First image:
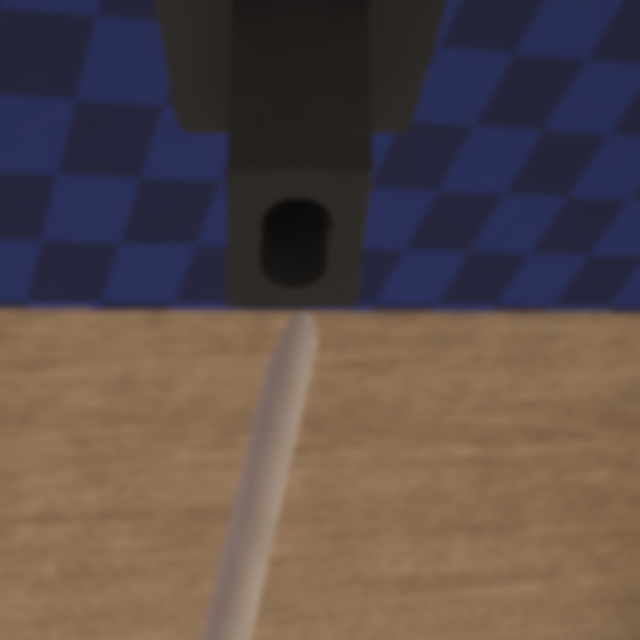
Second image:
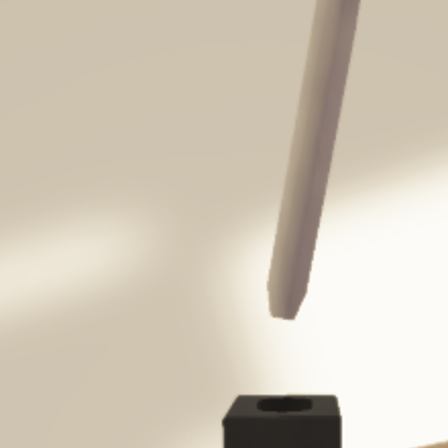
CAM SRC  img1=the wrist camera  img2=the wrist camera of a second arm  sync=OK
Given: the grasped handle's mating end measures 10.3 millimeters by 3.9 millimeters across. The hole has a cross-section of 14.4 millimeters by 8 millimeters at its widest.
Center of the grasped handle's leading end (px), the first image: (297, 327)
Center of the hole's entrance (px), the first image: (295, 244)
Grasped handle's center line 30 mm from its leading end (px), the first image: (242, 565)
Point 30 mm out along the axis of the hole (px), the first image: (295, 463)
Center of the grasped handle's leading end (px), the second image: (282, 318)
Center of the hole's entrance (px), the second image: (284, 404)
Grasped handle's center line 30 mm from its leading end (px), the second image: (323, 87)
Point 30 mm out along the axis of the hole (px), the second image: (283, 179)
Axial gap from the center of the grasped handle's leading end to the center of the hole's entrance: 11.9 mm
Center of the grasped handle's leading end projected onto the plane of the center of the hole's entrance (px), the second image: (282, 404)
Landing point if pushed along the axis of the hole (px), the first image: (297, 245)
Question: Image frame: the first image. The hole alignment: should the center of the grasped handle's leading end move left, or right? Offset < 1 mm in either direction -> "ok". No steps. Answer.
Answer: ok
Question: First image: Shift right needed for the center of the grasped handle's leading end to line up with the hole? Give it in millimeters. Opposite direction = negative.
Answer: -0.3
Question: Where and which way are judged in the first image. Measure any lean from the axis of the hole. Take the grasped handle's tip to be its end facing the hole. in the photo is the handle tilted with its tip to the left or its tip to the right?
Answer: right
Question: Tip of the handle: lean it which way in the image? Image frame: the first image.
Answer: Left
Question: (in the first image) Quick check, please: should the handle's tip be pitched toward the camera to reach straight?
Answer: No
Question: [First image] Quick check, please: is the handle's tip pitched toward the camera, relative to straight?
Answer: Yes
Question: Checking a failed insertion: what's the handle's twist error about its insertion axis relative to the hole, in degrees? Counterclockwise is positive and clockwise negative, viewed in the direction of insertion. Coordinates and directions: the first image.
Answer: -15°
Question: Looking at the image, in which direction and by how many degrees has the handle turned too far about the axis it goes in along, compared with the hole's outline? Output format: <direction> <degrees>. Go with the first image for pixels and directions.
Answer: clockwise 15
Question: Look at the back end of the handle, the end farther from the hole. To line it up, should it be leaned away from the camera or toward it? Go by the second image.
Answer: Toward it
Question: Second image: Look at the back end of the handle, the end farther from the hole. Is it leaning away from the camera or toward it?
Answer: Away
